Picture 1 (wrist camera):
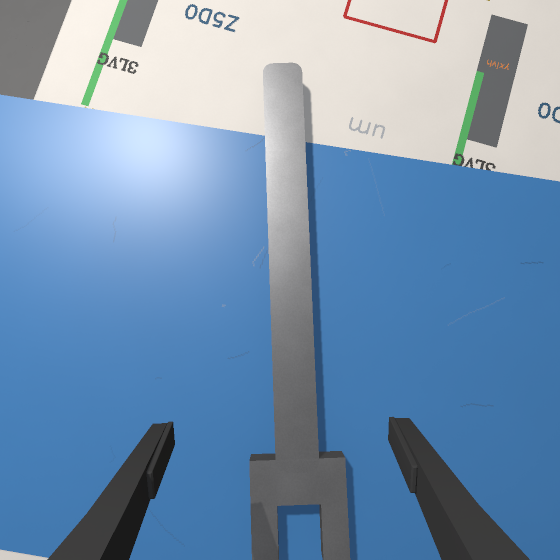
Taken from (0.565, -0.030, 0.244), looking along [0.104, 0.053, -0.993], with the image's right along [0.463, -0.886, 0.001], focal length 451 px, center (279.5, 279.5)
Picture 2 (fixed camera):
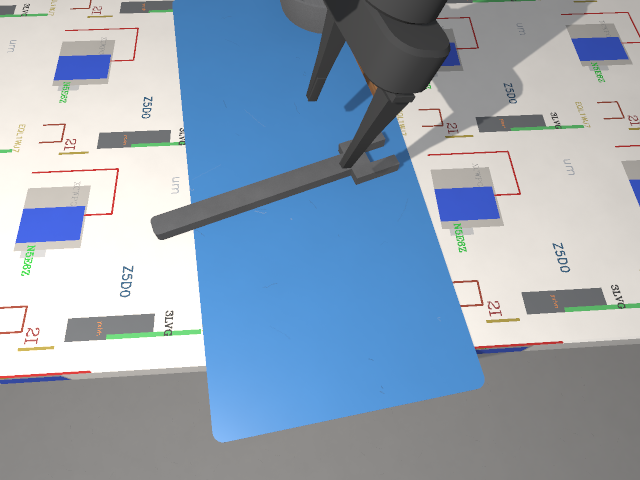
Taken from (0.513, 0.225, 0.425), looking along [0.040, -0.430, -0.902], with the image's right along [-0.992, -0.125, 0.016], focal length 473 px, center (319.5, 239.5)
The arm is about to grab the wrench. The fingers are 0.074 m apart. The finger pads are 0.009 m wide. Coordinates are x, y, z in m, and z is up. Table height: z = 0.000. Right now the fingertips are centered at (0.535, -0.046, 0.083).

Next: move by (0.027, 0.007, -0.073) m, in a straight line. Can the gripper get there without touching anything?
Yes

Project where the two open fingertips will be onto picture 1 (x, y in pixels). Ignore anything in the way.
(219, 347) and (364, 344)

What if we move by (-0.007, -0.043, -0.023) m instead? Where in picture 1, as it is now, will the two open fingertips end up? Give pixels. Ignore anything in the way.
(275, 489) and (464, 485)

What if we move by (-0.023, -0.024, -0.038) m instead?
(218, 490) and (393, 486)
